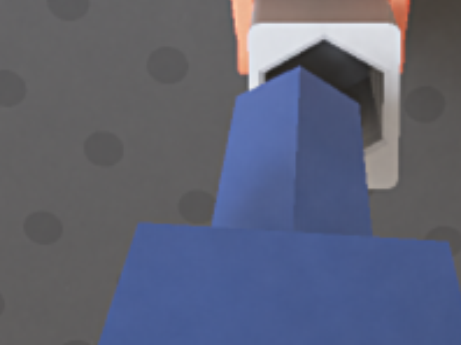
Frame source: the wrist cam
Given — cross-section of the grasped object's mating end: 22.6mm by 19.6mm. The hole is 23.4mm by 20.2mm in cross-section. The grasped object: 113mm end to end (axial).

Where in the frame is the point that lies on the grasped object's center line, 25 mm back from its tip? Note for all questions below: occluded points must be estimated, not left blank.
(293, 189)

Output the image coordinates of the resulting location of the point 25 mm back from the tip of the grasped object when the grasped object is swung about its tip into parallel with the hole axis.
(295, 183)

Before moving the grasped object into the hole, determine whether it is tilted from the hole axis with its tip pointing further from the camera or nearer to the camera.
Nearer

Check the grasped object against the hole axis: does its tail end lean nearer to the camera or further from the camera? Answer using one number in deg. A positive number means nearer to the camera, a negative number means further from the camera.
-2

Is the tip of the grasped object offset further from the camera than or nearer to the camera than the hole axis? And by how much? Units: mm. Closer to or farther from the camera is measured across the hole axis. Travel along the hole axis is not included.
1 mm further

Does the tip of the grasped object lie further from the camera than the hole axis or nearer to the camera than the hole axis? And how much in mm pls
1 mm further

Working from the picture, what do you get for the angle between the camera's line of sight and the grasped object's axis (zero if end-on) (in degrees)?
18

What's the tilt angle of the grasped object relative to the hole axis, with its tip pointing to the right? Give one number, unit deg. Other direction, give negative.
1

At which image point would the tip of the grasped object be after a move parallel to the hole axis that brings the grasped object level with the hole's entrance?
(295, 113)

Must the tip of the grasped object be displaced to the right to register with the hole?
Yes

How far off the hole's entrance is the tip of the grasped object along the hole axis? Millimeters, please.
12 mm

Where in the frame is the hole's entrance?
(324, 107)

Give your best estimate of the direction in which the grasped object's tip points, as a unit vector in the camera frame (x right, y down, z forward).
[0.02, -0.24, 0.97]

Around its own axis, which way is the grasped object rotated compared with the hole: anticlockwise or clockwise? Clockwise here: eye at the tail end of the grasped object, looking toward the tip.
Clockwise

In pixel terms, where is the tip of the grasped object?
(295, 133)

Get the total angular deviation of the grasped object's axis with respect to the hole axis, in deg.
2
